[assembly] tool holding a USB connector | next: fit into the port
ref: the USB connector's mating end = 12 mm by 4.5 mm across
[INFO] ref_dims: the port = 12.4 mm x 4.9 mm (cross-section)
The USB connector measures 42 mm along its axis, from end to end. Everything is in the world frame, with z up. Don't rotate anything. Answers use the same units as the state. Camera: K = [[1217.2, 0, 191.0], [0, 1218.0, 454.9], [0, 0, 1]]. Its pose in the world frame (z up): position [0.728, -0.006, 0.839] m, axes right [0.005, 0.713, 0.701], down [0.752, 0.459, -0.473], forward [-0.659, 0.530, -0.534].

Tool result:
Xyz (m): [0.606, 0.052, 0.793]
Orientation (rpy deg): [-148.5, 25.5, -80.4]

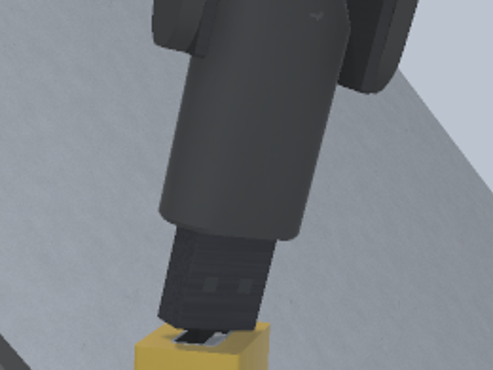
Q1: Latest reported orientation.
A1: [-148.5, 25.5, -80.4]

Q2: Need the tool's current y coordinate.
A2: 0.052 m

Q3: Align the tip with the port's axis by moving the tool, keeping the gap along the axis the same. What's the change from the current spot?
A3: [0.000, 0.000, 0.000]

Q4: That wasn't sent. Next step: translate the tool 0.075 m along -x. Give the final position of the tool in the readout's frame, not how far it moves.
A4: [0.531, 0.052, 0.793]
